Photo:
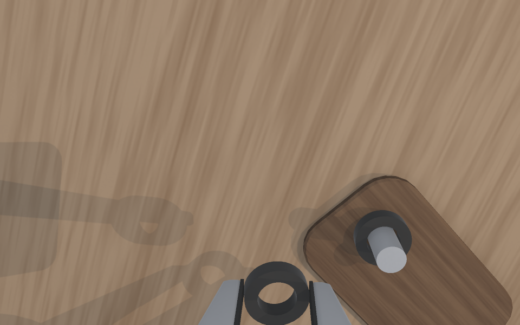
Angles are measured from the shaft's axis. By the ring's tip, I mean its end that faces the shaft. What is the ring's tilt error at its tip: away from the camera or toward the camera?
The tip is off by 3.6° toward the camera.
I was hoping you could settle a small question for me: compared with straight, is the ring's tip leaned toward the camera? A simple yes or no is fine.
Yes
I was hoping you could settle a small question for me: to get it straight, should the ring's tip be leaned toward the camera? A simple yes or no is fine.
No
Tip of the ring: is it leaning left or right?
Left.
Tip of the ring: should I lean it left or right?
Right.
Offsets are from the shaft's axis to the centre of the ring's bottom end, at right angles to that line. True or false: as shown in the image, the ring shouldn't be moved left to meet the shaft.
True
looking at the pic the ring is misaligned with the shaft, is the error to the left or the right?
to the left
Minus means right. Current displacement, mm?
35.3 mm
